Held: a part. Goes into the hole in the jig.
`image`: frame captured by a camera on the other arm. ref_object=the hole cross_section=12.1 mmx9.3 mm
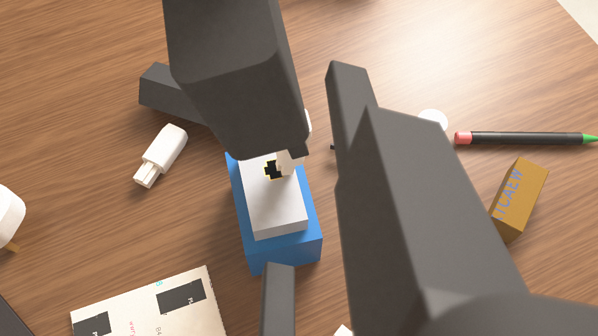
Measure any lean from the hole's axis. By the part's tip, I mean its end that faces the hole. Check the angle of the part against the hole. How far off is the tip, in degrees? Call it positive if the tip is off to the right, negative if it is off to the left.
-9°

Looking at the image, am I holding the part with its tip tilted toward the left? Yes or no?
Yes

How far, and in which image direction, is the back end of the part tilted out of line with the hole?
9° to the right

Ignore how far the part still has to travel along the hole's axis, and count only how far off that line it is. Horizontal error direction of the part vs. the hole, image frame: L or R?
R

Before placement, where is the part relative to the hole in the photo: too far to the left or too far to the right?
It's too far to the right.
